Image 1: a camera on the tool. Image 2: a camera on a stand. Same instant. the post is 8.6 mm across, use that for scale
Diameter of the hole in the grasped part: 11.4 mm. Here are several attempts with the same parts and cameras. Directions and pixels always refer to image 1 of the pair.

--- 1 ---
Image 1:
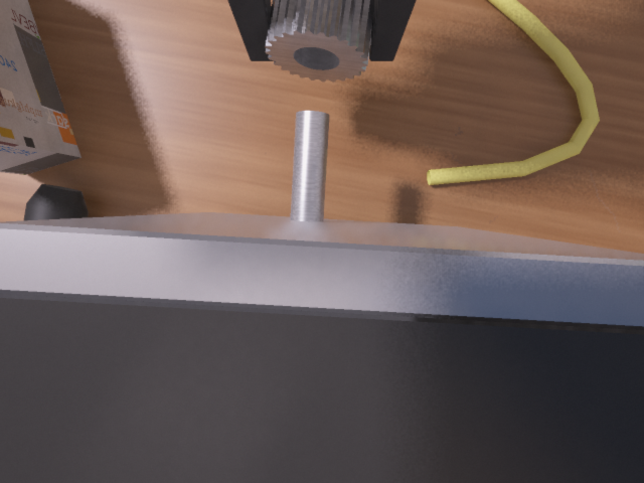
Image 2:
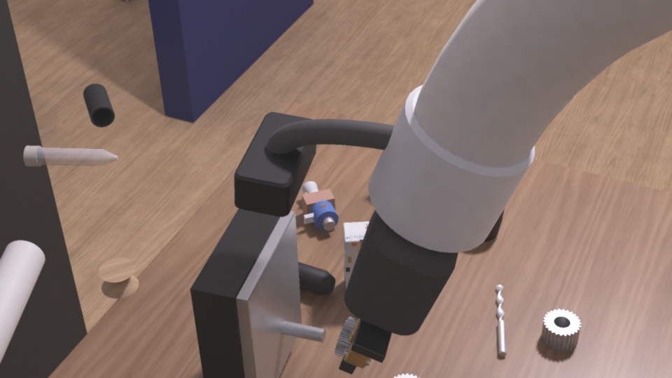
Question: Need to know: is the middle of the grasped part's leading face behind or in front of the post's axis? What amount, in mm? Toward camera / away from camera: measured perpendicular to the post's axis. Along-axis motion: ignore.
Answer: in front, 4.0 mm
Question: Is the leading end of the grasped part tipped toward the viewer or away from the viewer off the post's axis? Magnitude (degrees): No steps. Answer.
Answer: toward, 8.9 degrees
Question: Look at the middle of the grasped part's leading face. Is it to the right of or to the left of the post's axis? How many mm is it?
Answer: right, 0.2 mm
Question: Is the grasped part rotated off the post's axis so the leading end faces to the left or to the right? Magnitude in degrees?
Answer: left, 4.9 degrees
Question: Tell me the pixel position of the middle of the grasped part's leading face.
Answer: (316, 59)
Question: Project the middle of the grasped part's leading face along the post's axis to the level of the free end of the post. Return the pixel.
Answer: (313, 111)
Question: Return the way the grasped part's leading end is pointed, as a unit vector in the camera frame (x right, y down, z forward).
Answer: [-0.14, 0.99, -0.08]

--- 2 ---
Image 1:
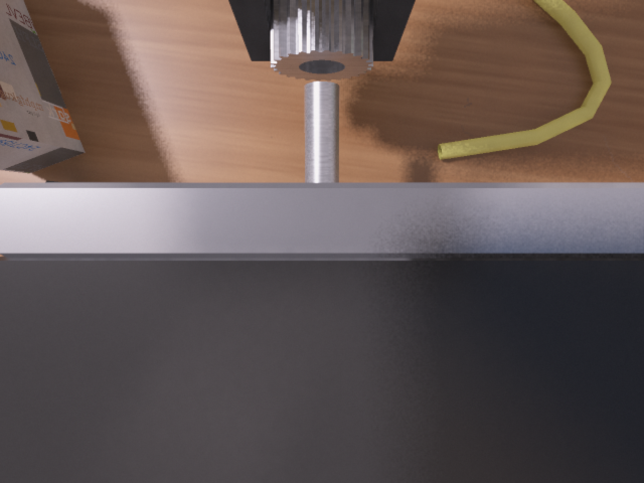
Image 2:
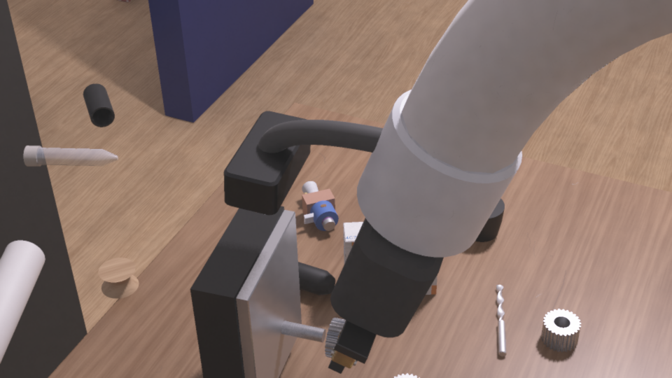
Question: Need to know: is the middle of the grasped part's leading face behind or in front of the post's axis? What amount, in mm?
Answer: 0.0 mm
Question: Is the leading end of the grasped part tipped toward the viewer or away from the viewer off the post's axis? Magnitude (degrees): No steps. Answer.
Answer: 0.0 degrees
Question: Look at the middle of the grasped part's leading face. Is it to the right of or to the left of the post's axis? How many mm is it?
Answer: 0.0 mm
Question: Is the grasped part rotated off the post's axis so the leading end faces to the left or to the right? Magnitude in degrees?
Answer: 0.0 degrees
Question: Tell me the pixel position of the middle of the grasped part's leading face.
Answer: (321, 67)
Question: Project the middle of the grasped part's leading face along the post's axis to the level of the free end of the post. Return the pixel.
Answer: (321, 86)
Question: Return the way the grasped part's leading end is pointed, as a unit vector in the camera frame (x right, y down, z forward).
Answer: [0.00, 1.00, 0.08]

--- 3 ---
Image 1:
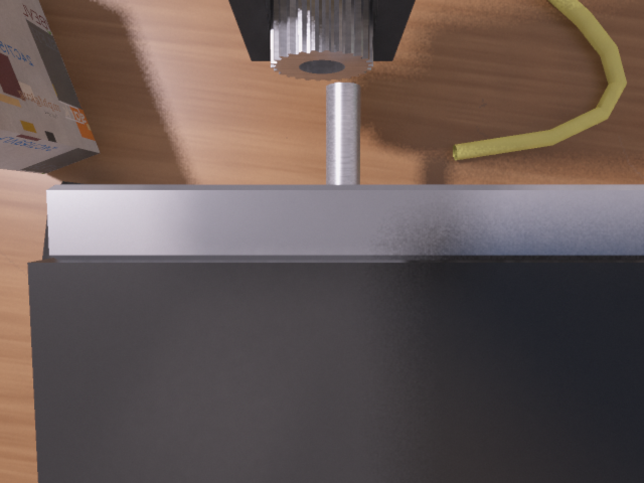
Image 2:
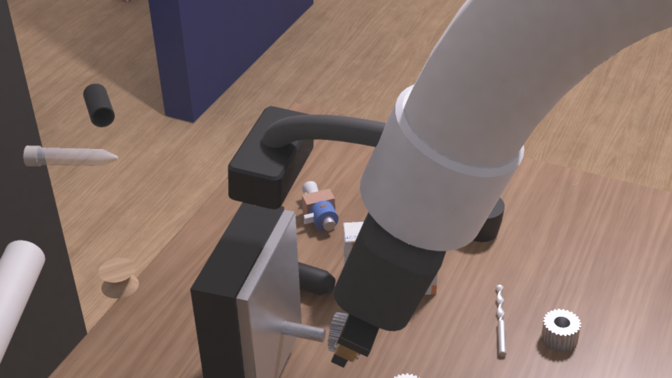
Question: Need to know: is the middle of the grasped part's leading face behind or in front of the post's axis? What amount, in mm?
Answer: in front, 0.1 mm
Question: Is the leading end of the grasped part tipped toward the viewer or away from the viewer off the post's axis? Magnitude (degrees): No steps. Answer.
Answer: 0.0 degrees
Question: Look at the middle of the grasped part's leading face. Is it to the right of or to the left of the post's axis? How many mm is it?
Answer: left, 5.3 mm
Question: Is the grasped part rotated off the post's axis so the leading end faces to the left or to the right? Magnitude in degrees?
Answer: 0.0 degrees
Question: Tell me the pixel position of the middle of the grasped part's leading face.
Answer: (321, 67)
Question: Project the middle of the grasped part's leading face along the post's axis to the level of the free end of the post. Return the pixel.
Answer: (321, 87)
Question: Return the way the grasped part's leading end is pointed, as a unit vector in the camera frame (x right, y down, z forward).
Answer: [0.00, 1.00, 0.08]
